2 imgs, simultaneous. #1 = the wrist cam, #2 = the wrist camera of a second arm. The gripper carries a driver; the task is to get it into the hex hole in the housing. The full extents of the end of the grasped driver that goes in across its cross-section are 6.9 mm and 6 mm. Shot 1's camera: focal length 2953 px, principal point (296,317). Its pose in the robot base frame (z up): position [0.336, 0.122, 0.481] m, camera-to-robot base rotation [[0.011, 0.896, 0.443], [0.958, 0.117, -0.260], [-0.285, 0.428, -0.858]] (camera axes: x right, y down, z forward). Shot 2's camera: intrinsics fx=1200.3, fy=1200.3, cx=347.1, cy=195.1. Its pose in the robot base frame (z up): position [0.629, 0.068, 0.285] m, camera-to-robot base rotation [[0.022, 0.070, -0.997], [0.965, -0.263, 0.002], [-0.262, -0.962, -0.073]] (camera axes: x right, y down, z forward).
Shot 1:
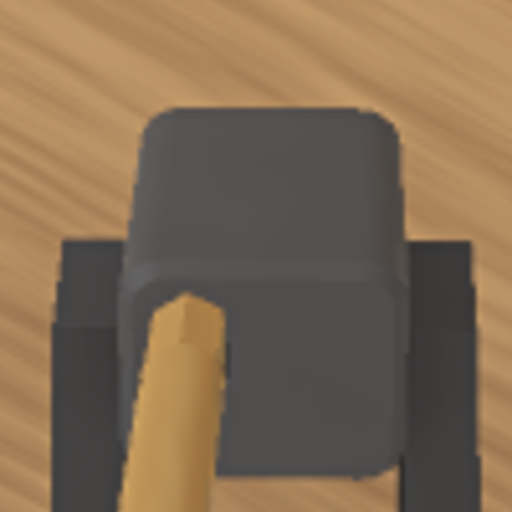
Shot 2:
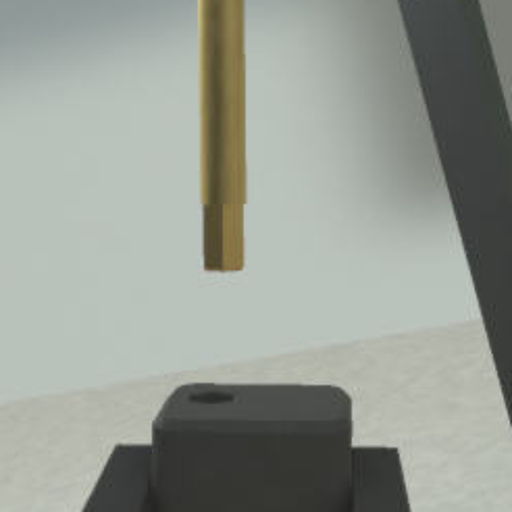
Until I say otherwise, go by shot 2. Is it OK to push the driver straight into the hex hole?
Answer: No. Roll the driver 3 deg clockwise, as seen from its back end. Move the driver 1.7 mm left and 12.0 mm to the near side. Then guide it straight in.
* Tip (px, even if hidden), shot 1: (190,327)
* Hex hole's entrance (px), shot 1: (193,361)
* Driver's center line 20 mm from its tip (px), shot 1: (175,437)
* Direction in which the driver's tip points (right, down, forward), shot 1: [0.03, -0.44, 0.90]
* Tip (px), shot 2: (224,269)
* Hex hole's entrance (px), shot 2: (211,397)
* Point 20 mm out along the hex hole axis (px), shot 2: (212,257)
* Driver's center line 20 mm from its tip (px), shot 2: (222,137)
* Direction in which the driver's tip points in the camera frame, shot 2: [0.00, 1.00, 0.06]
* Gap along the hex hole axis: 16.7 mm
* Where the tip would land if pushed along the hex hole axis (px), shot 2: (223,378)
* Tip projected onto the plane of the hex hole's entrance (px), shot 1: (197,244)
